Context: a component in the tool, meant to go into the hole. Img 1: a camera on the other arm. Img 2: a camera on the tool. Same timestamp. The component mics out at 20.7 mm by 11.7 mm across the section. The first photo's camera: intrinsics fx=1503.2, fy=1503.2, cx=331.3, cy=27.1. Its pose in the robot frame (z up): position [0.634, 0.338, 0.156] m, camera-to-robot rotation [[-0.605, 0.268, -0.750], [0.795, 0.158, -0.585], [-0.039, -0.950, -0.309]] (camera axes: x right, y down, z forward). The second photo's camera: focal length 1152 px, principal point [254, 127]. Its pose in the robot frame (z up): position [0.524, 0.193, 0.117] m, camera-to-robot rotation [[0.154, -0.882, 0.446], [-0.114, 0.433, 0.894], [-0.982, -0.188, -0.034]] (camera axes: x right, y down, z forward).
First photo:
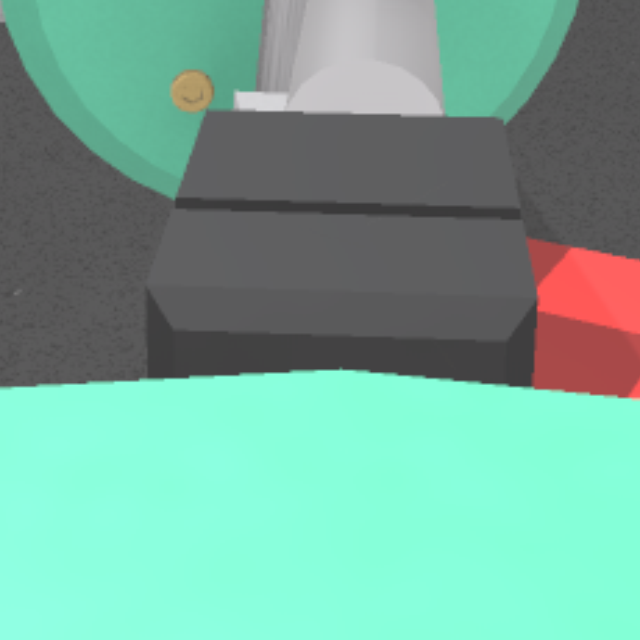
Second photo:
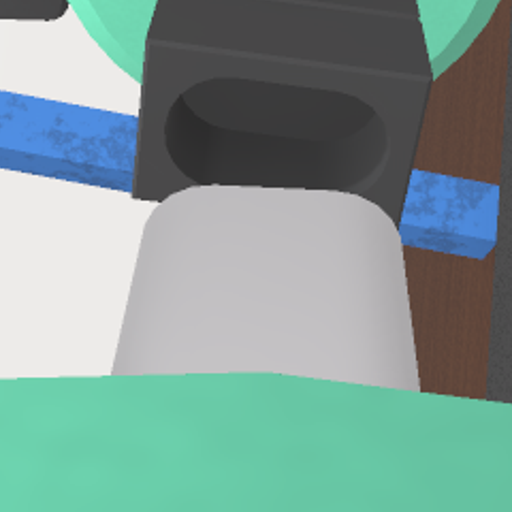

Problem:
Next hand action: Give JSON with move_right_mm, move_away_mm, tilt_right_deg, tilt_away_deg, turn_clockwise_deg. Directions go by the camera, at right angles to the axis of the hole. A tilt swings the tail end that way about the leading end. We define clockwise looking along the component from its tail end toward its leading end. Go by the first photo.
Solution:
{"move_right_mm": 0.0, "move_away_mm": 0.0, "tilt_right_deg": 0, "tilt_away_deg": 0, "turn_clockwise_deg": 5}
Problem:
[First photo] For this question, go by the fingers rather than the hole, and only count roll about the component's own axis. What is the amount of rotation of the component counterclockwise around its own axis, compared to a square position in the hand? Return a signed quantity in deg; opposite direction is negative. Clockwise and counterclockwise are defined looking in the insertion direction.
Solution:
0
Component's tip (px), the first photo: [356, 196]
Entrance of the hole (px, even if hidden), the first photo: [349, 313]
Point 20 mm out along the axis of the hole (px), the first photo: [357, 183]
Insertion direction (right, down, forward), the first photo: [-0.04, 0.29, -0.96]
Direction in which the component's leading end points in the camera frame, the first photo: [-0.04, 0.29, -0.96]
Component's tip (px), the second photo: [271, 250]
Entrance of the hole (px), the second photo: [276, 142]
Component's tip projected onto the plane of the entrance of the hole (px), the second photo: [276, 141]
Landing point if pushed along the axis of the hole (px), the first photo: [349, 313]
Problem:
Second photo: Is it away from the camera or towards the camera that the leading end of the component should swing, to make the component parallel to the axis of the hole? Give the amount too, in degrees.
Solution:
0 deg
